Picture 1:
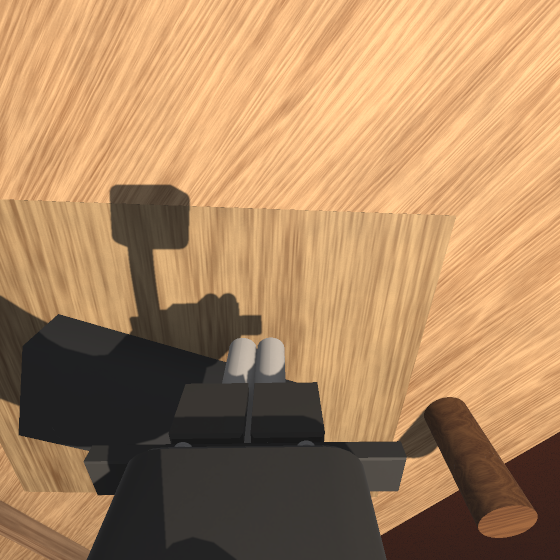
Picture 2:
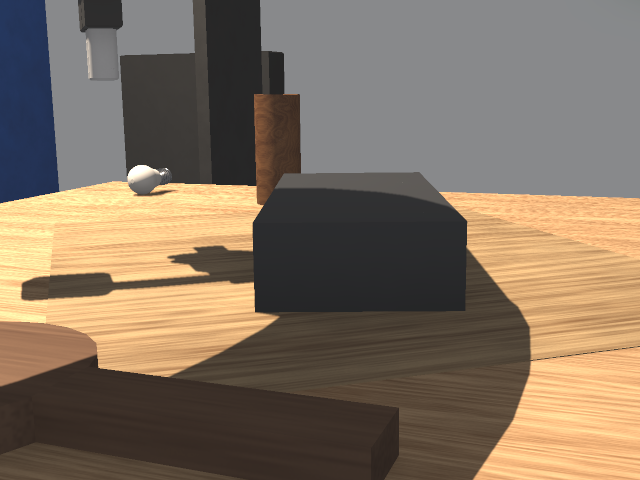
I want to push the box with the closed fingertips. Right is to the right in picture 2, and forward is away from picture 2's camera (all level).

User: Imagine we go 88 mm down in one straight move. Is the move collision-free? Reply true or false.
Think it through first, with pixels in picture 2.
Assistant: Path of the gripper's tip: [103, 80] to [112, 223]
Height above the table: 106 mm to 18 mm
Nothing is in the way.
Answer: true
